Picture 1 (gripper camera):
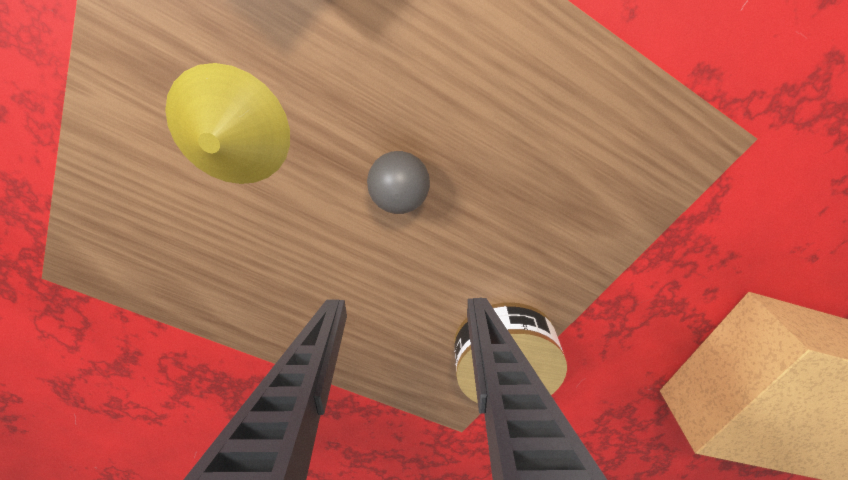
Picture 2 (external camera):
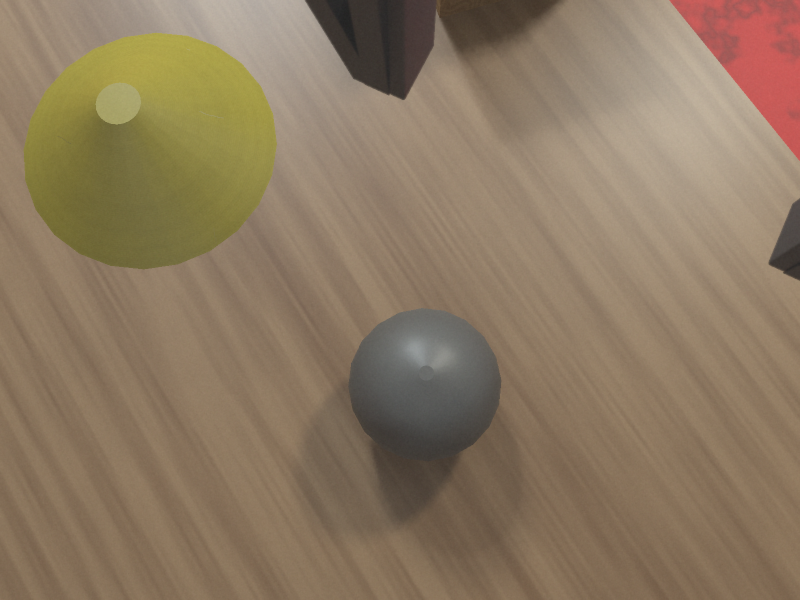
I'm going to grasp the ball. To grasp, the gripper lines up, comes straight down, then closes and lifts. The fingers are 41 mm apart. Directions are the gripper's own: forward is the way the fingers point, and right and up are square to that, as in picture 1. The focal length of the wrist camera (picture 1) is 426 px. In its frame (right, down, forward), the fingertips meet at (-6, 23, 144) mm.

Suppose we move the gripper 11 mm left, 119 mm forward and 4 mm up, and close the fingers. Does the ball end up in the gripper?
No

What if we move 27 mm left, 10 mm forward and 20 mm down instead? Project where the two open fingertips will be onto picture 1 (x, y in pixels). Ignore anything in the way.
(286, 331) and (393, 330)

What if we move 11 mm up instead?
(342, 282) and (468, 280)

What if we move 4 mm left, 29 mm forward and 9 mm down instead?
(351, 278) and (451, 277)

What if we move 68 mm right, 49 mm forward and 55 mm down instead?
(509, 326) and (591, 325)
